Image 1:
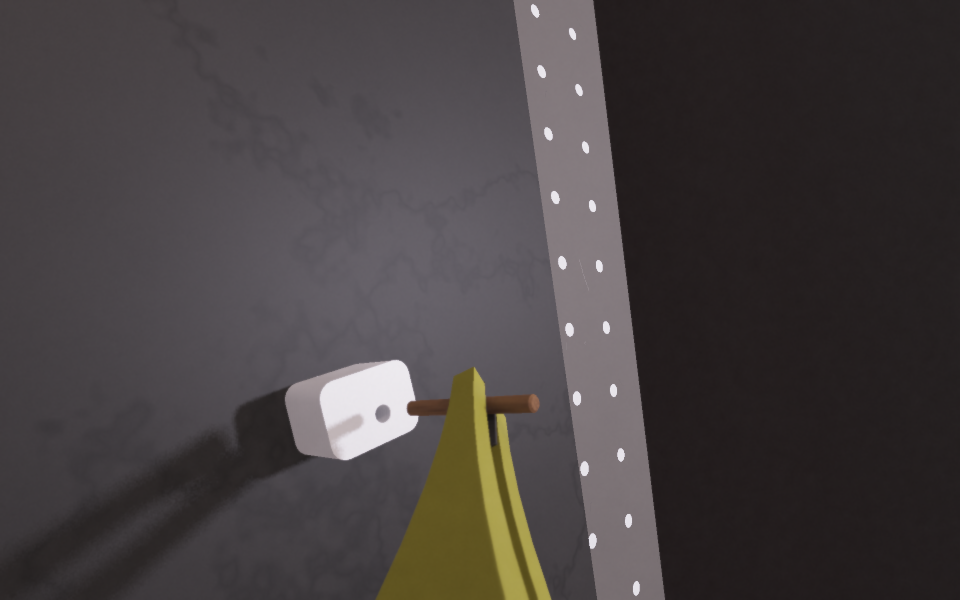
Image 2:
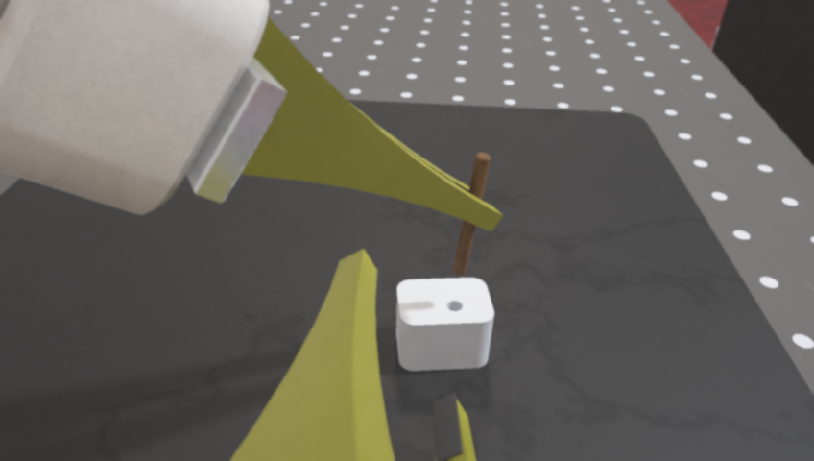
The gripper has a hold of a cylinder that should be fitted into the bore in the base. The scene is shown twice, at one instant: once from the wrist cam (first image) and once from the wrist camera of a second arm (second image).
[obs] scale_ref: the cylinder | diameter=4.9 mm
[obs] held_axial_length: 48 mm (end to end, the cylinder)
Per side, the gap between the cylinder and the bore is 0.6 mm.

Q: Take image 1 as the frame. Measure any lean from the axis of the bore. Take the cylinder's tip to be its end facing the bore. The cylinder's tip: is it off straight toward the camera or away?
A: Toward, by 5°.
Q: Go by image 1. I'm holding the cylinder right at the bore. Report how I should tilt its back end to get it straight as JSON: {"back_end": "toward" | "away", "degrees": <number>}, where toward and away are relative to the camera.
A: {"back_end": "toward", "degrees": 5}
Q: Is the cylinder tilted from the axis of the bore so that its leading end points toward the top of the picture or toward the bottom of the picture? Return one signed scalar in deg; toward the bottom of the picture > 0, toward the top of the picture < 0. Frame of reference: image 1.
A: 2
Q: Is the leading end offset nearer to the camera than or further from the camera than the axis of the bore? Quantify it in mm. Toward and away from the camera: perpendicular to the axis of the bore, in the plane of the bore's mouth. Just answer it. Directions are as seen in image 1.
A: 0 mm
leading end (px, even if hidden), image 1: (410, 408)
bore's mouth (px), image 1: (383, 413)
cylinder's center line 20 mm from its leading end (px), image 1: (456, 406)
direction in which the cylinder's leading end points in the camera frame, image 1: [-0.76, 0.16, 0.63]
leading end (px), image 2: (459, 272)
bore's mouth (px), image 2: (454, 305)
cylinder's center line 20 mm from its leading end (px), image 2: (468, 227)
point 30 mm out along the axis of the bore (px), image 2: (460, 241)
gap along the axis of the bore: 15 mm
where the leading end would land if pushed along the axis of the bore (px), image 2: (456, 302)
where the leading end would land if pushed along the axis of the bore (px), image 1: (384, 408)
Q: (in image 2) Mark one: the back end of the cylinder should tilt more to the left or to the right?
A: left
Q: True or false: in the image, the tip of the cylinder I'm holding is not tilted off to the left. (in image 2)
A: False
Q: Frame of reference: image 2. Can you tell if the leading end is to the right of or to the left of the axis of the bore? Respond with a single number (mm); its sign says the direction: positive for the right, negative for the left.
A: 0
